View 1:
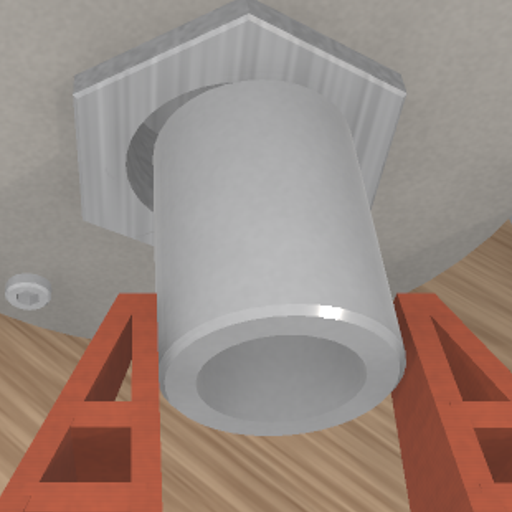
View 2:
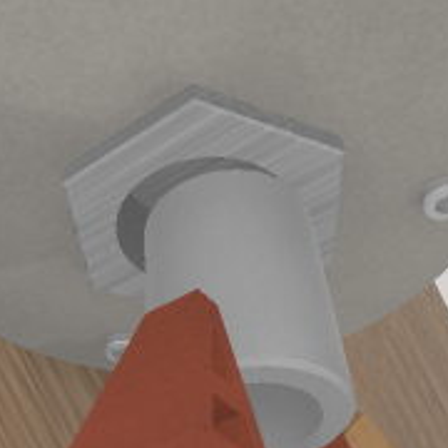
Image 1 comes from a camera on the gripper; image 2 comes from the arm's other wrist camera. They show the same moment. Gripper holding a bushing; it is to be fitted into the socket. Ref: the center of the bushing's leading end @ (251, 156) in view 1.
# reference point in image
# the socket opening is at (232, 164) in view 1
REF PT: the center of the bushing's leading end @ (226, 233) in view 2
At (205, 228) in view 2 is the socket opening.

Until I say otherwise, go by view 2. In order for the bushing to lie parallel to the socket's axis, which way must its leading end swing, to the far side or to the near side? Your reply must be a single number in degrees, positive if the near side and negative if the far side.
0.2
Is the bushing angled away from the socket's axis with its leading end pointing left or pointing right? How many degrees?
Left, 0.1°
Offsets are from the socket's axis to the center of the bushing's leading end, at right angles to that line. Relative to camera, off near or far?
Far
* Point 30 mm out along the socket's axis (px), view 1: (258, 416)
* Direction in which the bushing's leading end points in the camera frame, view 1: [0.01, -0.74, 0.67]
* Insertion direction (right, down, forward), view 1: [0.01, -0.74, 0.67]
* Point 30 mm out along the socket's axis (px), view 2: (227, 439)
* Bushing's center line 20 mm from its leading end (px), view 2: (243, 363)
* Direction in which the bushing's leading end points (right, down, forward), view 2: [0.01, -0.74, 0.67]
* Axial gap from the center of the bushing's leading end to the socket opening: 0.6 mm
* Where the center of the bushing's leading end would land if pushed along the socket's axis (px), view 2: (226, 230)
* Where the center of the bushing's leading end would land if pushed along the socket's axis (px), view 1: (251, 152)
